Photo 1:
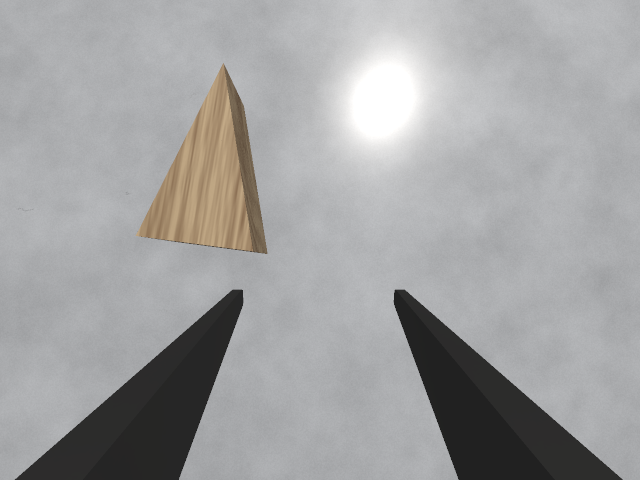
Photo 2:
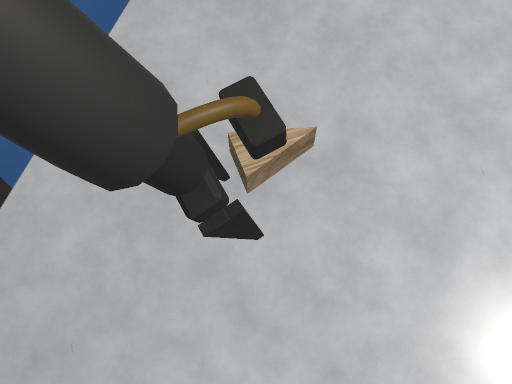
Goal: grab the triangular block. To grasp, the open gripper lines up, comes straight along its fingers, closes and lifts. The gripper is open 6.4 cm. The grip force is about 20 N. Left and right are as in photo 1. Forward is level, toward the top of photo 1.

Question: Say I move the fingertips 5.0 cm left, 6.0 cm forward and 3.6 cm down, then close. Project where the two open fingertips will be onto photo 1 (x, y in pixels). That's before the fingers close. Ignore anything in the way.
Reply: (170, 179) and (286, 179)

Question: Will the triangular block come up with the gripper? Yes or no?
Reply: Yes
